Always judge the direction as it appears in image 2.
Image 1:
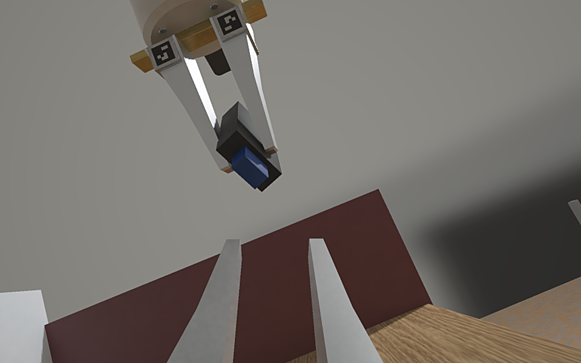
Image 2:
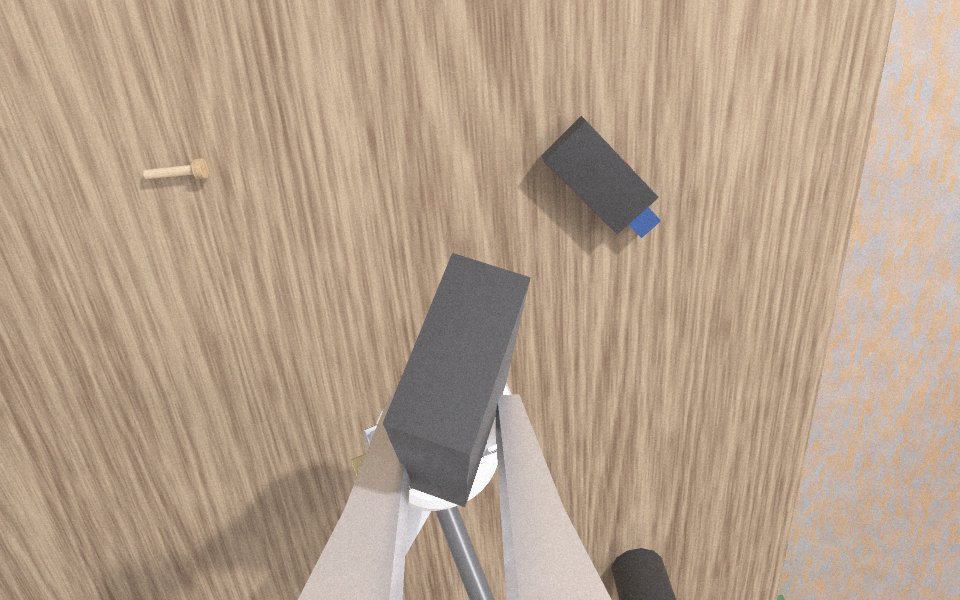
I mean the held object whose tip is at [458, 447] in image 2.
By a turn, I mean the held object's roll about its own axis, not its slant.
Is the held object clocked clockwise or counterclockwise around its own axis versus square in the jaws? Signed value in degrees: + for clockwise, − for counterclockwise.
+20
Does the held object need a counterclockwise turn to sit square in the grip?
yes
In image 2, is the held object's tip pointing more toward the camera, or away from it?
away
